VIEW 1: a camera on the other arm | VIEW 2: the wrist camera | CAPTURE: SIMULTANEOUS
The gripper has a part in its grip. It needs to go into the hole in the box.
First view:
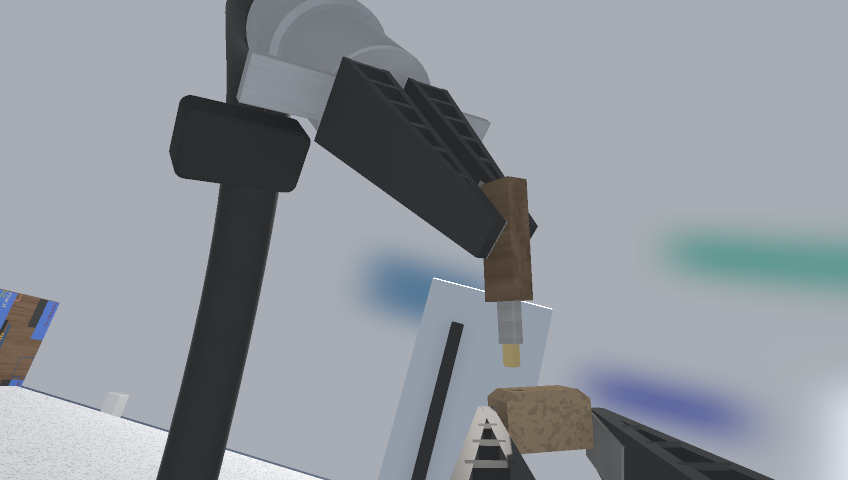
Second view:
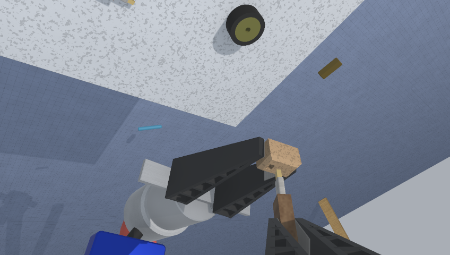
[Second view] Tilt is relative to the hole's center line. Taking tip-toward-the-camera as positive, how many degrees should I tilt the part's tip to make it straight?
-2 degrees

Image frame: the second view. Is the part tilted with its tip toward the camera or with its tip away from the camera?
It's tilted 2° with its tip toward the camera.

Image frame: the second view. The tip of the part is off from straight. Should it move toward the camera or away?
away

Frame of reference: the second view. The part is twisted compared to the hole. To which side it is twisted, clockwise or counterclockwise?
Counterclockwise

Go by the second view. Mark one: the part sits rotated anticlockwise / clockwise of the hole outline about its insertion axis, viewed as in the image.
anticlockwise

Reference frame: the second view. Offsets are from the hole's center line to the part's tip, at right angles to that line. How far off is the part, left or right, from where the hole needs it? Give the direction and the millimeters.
4.3 mm right

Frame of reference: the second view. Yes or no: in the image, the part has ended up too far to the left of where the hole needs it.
No

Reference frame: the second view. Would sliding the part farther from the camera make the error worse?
No

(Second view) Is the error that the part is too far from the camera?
No

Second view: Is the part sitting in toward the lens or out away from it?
in
